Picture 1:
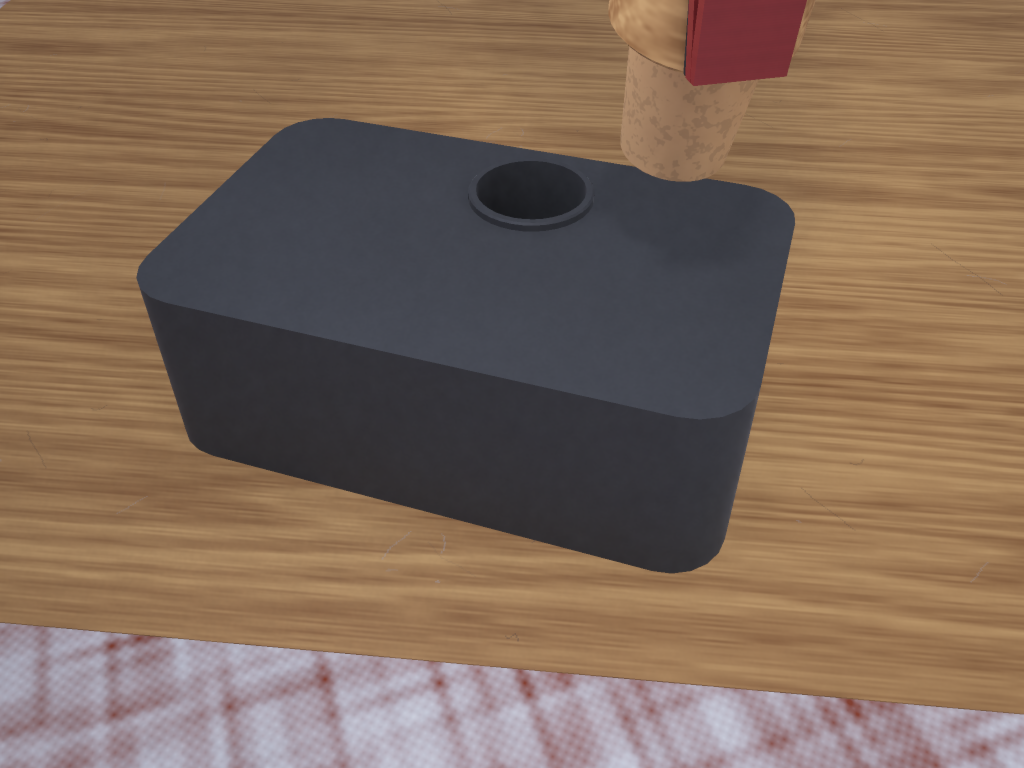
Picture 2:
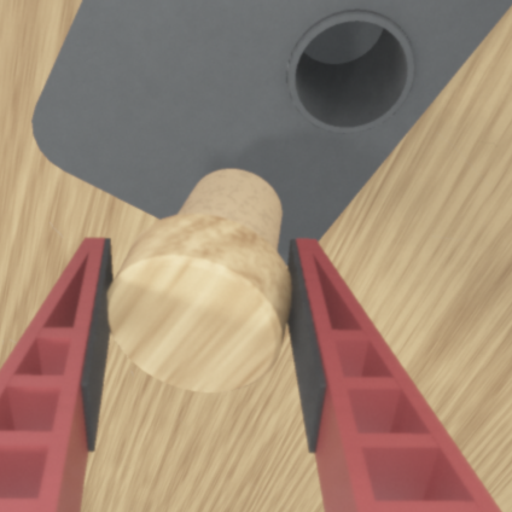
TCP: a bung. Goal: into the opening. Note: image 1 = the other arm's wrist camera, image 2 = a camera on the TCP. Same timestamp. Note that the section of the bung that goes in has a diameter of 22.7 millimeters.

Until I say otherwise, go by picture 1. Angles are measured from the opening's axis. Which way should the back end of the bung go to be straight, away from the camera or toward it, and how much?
Away from the camera, 8 degrees.
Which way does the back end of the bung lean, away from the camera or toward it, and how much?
Toward the camera, 8 degrees.
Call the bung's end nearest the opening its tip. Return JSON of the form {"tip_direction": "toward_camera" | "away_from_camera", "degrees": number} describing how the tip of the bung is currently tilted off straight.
{"tip_direction": "away_from_camera", "degrees": 8}
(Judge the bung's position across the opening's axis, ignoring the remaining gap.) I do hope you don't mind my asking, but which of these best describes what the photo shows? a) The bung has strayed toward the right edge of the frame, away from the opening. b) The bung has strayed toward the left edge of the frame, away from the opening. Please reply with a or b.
a
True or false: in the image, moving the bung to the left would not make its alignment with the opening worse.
True
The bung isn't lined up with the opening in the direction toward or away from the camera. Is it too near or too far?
Too near
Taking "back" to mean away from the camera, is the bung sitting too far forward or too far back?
too far forward
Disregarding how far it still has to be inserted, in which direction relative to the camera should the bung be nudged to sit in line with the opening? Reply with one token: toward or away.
away
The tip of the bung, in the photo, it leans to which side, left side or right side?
left
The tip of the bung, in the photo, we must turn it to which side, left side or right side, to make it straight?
right
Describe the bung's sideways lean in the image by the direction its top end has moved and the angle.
Right, 5°
